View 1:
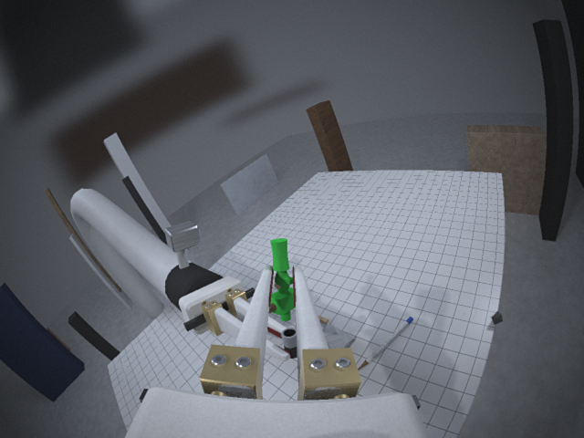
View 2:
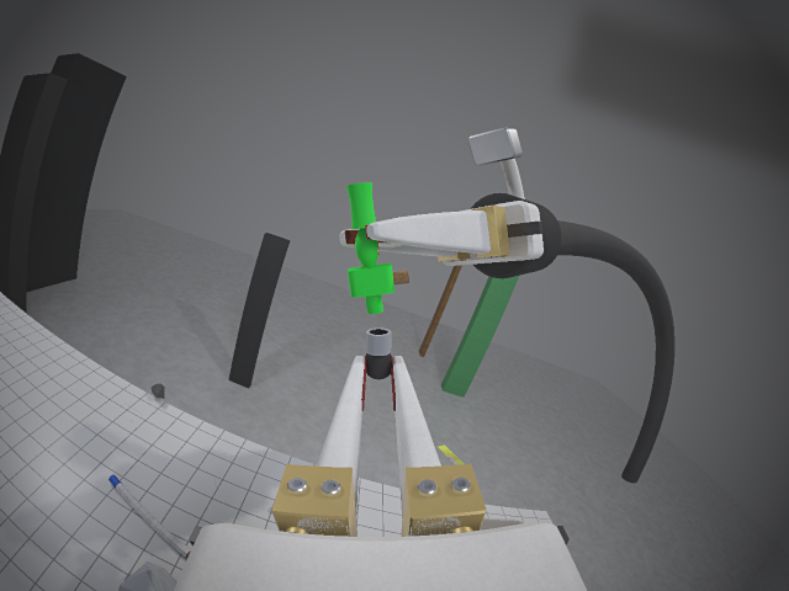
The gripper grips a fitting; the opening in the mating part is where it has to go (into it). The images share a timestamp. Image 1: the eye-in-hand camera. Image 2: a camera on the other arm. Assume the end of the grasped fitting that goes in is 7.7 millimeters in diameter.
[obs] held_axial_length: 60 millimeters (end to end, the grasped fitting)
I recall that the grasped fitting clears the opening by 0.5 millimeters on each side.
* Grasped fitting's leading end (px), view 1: (285, 318)
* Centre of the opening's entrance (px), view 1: (289, 332)
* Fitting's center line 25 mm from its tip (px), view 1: (283, 288)
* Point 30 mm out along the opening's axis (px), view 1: (283, 300)
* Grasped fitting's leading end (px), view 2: (375, 311)
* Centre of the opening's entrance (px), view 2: (378, 331)
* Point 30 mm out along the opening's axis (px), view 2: (378, 271)
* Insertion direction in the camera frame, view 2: [-0.01, 0.97, 0.24]
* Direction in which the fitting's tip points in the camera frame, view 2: [0.12, 0.96, 0.27]
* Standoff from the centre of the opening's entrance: 11.1 mm
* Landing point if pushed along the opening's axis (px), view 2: (375, 333)
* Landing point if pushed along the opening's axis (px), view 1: (287, 330)
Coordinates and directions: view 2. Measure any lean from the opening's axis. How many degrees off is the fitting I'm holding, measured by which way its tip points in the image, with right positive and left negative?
7°
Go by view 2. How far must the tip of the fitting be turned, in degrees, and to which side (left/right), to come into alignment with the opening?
7 degrees, left
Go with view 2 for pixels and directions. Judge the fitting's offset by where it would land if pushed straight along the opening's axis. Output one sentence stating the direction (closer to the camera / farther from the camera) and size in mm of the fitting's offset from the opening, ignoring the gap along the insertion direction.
The fitting is 3.2 mm closer to the camera.
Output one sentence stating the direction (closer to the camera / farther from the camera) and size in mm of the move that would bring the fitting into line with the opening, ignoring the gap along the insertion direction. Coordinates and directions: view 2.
Move it 3.2 mm farther from the camera.
